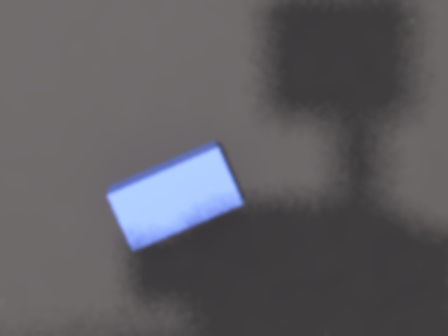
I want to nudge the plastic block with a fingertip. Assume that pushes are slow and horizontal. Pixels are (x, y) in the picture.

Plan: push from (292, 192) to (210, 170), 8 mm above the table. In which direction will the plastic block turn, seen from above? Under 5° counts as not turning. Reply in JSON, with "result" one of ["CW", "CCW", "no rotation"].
{"result": "CCW"}
